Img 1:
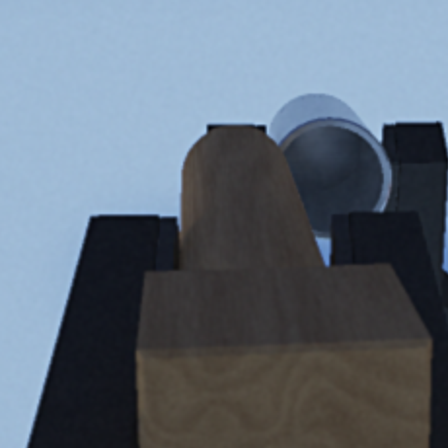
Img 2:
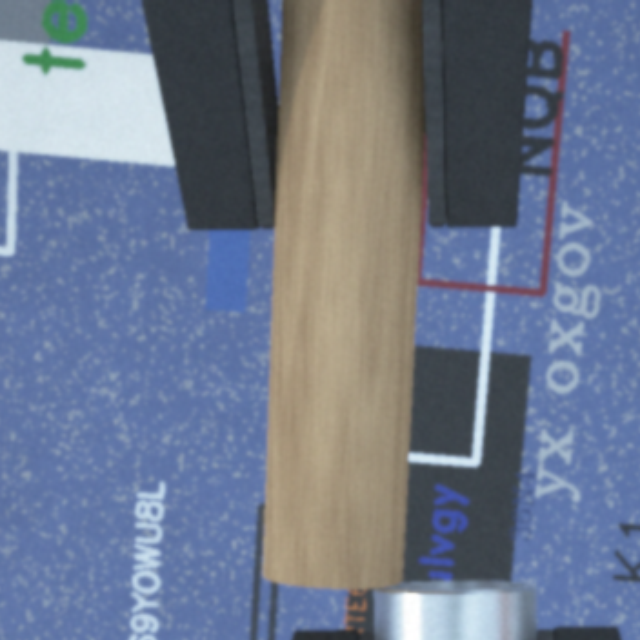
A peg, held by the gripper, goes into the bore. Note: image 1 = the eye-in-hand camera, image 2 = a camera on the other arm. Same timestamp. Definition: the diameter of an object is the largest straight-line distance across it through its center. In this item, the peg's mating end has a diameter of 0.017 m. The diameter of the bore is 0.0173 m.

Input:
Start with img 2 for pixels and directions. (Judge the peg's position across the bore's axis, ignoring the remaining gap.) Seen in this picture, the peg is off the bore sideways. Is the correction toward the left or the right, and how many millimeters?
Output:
Toward the right, 14.9 mm
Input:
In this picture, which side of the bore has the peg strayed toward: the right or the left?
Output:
It has strayed toward the left.
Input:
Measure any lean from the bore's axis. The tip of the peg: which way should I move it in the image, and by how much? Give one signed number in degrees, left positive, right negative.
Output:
-4°
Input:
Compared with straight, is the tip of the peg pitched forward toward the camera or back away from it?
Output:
The tip is pitched back away from the camera.
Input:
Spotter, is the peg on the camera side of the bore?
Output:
No
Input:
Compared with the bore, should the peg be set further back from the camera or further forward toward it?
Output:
Further forward
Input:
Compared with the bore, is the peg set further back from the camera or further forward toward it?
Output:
Further back
